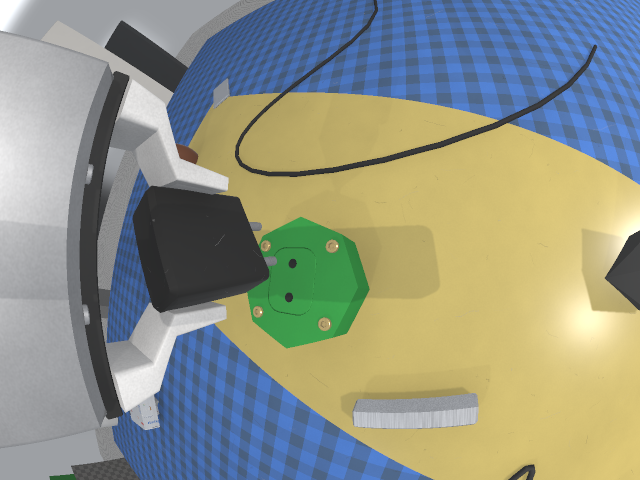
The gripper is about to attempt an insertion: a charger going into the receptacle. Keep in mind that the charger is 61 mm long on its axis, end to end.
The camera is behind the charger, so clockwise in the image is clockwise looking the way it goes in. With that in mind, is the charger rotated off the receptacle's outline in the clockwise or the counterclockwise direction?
It's rotated off in the counterclockwise direction.

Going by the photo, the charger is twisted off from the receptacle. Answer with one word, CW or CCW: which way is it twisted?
CCW

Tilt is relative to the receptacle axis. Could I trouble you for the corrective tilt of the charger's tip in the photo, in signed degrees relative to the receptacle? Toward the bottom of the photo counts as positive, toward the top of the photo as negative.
+14.1°

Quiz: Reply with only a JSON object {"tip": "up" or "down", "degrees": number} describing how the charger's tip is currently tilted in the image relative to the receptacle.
{"tip": "up", "degrees": 14.1}

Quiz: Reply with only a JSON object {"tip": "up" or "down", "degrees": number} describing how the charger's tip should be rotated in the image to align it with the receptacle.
{"tip": "down", "degrees": 14.1}

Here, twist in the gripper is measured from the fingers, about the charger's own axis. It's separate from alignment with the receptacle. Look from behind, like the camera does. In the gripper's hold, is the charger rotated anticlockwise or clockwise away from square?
It's rotated anticlockwise by 28.7 degrees.

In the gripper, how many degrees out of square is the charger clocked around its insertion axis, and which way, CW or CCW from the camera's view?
28.7° CCW

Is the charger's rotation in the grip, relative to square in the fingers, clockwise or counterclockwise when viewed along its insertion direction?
Counterclockwise

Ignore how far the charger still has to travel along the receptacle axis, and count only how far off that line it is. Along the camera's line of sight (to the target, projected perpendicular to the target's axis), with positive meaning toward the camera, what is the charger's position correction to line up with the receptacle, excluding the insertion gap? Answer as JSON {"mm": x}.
{"mm": 3.0}

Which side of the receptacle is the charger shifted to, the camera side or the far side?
The far side, 3.0 mm.

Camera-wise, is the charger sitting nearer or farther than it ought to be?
farther

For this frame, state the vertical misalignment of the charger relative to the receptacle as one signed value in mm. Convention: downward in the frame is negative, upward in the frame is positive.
+15.6 mm
